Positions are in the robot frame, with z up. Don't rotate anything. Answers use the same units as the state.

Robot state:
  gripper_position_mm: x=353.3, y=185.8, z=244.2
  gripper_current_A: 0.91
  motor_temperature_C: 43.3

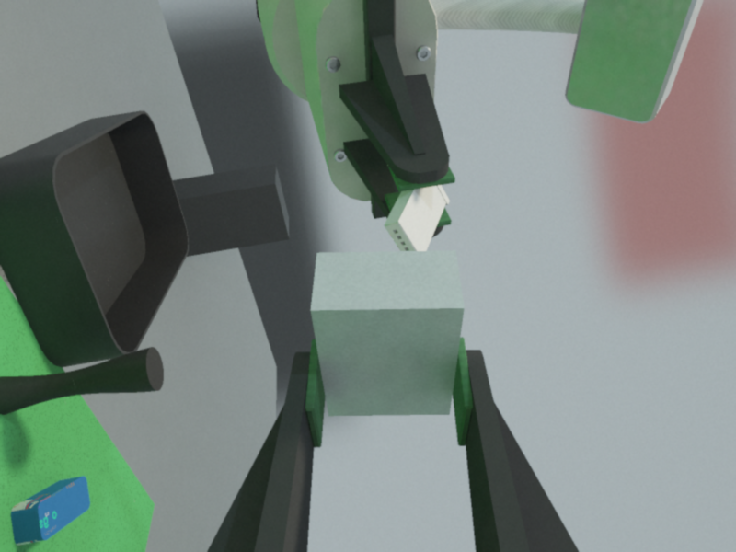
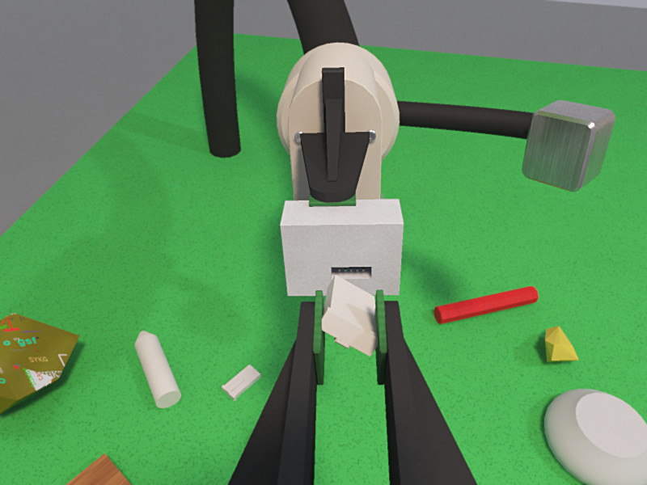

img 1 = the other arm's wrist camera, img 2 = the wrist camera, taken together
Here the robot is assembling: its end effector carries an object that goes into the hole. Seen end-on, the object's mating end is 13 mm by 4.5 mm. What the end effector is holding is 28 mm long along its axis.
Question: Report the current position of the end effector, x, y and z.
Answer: x=353.3, y=185.8, z=244.2
